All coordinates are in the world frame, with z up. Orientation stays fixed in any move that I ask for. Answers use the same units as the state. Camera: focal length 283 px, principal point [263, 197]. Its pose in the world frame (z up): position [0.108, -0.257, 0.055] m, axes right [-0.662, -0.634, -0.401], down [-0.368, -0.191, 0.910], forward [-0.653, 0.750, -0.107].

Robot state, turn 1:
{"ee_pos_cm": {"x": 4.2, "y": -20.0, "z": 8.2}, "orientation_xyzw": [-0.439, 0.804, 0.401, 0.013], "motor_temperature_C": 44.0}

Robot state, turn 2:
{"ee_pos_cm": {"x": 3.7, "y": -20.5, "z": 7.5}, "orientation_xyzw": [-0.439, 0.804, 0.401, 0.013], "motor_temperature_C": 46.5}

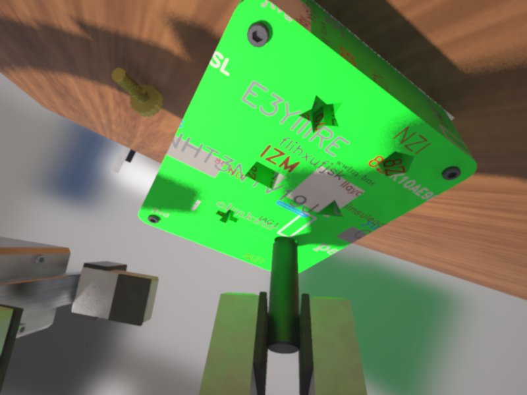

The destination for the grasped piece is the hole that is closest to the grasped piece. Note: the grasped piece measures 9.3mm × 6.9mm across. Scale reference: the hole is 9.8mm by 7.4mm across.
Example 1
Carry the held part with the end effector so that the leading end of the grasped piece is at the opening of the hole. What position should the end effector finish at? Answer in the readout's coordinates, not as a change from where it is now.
{"x": 3.7, "y": -20.5, "z": 7.4}
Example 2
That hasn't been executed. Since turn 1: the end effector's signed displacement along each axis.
{"x": -0.5, "y": -0.5, "z": -0.7}
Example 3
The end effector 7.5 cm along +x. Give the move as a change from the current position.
{"x": 7.5, "y": 0.0, "z": 0.0}
